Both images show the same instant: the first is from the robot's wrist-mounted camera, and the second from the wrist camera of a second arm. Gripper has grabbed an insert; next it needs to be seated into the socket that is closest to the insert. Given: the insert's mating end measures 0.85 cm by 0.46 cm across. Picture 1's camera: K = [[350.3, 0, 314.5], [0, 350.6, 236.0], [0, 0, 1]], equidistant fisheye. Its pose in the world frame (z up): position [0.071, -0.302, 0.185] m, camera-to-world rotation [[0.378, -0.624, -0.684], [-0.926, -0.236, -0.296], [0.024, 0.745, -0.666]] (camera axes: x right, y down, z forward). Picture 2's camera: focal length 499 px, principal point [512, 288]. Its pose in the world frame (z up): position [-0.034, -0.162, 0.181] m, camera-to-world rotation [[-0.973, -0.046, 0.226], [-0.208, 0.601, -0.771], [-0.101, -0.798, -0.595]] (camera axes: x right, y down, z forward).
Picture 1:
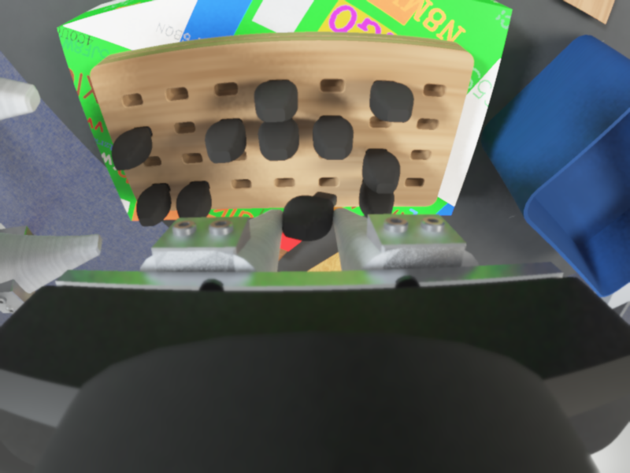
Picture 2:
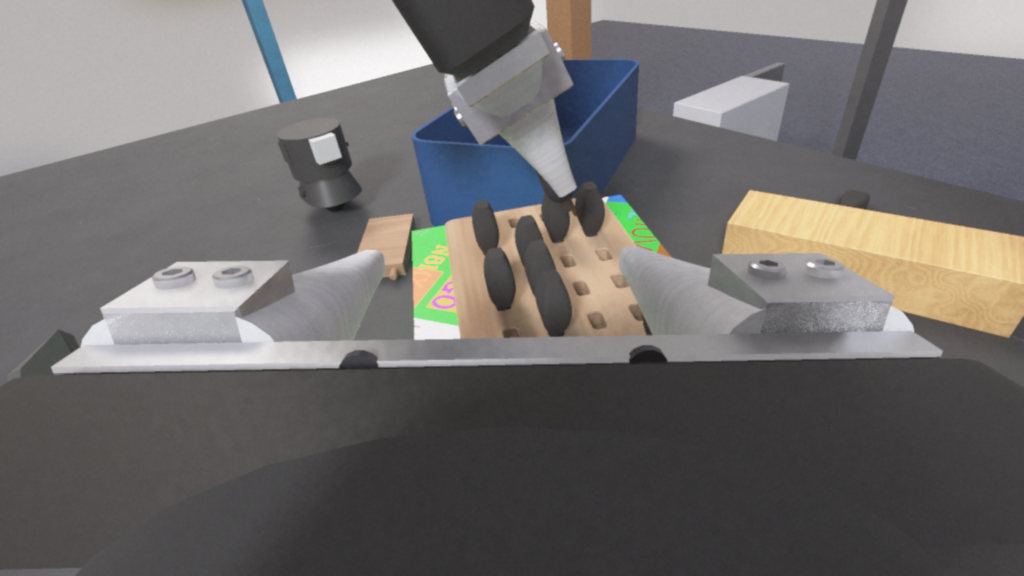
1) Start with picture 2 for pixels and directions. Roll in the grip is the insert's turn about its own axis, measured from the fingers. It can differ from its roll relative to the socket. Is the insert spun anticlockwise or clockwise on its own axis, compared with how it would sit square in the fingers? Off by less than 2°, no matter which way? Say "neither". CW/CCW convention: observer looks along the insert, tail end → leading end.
Clockwise

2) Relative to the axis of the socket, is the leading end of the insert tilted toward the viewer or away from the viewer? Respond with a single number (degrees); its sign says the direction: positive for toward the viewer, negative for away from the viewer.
-27

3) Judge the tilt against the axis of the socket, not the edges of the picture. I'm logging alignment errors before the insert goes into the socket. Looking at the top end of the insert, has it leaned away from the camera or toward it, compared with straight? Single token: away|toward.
toward

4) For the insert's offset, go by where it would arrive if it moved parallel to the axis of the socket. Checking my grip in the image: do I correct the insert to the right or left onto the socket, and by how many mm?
Left, 0.7 mm

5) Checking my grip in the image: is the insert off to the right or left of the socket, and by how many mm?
Right, 0.7 mm

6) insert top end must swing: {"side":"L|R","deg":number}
{"side":"R","deg":14}

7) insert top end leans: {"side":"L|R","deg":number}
{"side":"L","deg":14}

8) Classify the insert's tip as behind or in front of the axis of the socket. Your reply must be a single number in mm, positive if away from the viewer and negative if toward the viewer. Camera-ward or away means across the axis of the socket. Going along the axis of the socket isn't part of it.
-2.8

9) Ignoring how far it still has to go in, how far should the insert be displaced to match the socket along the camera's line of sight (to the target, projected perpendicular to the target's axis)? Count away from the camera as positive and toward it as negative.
+2.8 mm
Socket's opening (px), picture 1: [330, 153]
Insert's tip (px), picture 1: [326, 198]
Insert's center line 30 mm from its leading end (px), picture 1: [295, 230]
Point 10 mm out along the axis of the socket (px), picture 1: [331, 167]
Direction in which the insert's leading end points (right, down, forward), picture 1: [0.35, -0.42, 0.84]
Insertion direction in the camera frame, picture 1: [-0.02, -0.75, 0.67]
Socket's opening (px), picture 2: [568, 260]
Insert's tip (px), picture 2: [567, 203]
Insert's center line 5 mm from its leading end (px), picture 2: [564, 196]
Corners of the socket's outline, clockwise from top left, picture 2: [559, 256], [571, 254], [577, 265], [564, 267]
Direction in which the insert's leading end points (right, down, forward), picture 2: [0.36, 0.42, 0.84]
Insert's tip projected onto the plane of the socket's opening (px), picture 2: [569, 264]
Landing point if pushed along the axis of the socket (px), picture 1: [323, 153]
